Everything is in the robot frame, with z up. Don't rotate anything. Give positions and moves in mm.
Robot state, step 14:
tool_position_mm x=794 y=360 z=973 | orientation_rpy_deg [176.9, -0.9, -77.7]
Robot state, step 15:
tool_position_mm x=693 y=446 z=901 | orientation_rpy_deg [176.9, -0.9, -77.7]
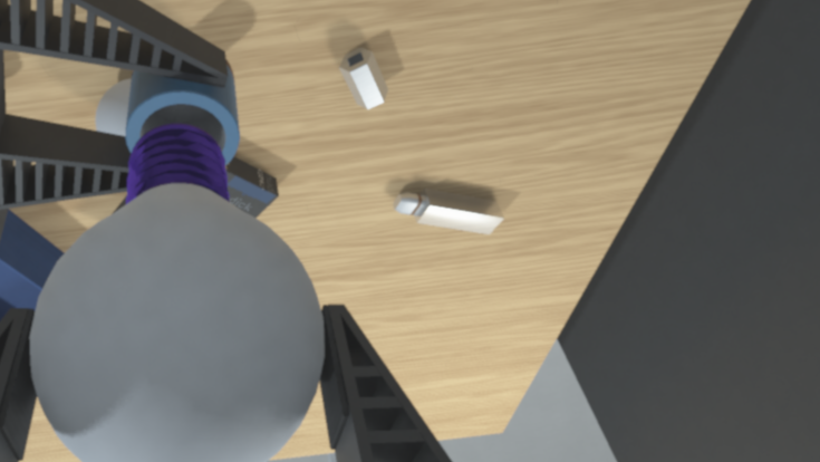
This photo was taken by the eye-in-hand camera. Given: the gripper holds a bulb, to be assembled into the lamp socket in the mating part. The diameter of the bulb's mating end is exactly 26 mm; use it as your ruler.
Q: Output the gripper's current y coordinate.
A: 446

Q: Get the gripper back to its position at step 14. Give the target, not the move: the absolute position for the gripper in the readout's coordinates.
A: x=794 y=360 z=973

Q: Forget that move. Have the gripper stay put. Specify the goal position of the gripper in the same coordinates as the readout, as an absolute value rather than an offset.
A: x=693 y=446 z=901
